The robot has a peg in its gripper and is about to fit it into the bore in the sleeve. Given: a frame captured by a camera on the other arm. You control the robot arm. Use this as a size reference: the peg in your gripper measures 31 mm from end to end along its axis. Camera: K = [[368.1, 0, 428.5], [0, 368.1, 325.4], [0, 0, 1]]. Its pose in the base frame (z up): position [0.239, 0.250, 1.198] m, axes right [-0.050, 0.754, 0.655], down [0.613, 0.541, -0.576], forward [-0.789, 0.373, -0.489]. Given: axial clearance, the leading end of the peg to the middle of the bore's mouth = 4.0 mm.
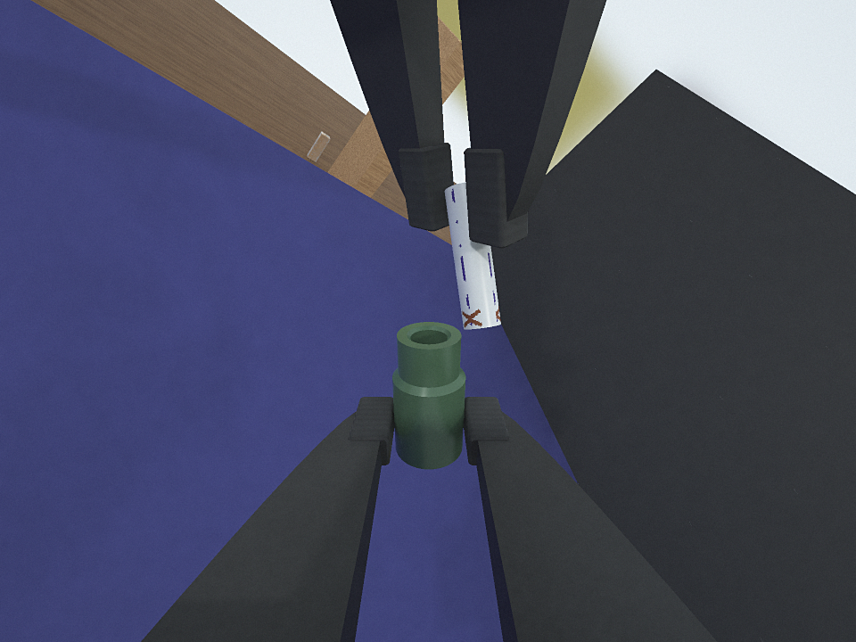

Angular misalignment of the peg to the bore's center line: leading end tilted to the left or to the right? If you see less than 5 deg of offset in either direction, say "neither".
Right
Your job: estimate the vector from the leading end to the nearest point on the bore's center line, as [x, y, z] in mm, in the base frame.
[-3.5, -8.5, -8.8]
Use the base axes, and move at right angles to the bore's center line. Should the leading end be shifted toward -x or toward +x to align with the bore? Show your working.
Move to the right ≈ -12.3 mm, along [0.02, 0.74, 0.67]
Move further from the camera ≈ 3.3 mm, along [-0.97, 0.18, -0.17]
x: -12.3 × 0.02 + 3.3 × -0.97 = -3.4 mm
So: -x
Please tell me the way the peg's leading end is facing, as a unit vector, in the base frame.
[0.55, 0.67, -0.51]
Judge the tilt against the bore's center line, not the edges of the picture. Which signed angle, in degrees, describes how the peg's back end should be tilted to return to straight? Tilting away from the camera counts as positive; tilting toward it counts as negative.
-19°
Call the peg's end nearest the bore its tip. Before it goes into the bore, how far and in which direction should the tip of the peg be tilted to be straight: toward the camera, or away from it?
19° away from the camera
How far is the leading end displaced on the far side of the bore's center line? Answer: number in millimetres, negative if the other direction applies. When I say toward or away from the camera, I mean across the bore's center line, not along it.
-3.3
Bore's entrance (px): (429, 334)
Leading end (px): (482, 326)
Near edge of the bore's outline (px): (427, 342)
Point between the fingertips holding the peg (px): (462, 231)
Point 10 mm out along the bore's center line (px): (429, 295)
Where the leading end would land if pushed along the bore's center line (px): (481, 342)
